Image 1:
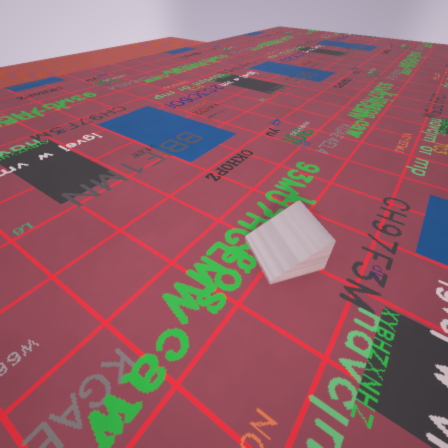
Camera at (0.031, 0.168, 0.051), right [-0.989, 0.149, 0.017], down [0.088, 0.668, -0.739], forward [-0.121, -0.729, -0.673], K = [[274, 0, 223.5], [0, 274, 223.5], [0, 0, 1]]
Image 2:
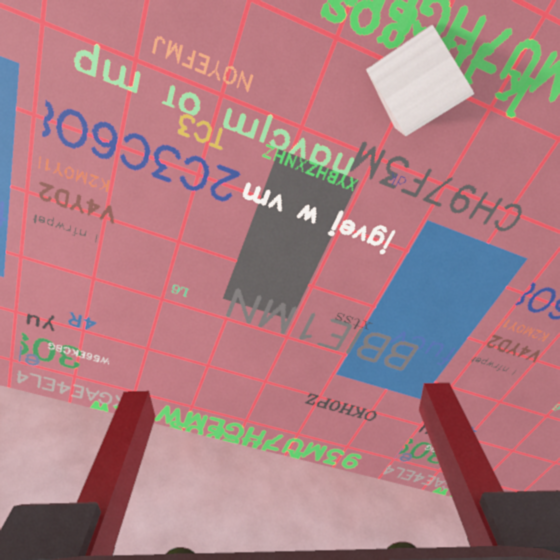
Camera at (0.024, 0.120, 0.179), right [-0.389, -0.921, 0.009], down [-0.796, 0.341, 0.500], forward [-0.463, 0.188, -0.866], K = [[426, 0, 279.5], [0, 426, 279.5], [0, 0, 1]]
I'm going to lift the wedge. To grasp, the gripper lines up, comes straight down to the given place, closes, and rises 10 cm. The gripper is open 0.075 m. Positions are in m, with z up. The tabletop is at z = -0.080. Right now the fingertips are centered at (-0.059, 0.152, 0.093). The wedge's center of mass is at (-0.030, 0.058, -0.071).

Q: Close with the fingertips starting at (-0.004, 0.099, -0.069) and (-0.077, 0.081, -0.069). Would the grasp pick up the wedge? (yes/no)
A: no
